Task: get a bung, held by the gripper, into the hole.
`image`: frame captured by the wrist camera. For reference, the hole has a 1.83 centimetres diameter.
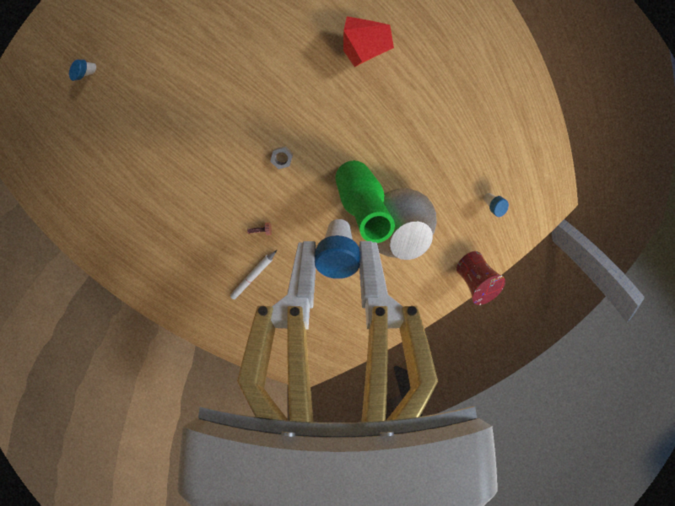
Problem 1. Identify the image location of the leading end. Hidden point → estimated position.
(339, 227)
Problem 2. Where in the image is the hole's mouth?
(377, 228)
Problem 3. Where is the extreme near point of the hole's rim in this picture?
(374, 216)
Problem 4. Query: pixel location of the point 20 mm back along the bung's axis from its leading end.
(337, 250)
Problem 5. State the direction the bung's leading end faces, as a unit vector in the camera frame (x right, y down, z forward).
[0.04, -0.72, 0.69]
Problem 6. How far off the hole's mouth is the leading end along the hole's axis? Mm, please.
2.8 mm
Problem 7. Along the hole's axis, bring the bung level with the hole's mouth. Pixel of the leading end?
(338, 225)
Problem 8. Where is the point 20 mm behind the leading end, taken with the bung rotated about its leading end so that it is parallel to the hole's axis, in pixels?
(342, 245)
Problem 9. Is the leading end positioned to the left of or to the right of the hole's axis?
left
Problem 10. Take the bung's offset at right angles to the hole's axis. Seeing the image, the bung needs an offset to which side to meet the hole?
The right
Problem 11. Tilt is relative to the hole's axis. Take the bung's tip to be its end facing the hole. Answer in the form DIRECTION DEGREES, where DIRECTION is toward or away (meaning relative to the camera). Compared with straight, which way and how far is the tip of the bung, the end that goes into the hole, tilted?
toward 8
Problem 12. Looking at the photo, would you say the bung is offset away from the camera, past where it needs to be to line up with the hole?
No
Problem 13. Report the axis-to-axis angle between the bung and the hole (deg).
13
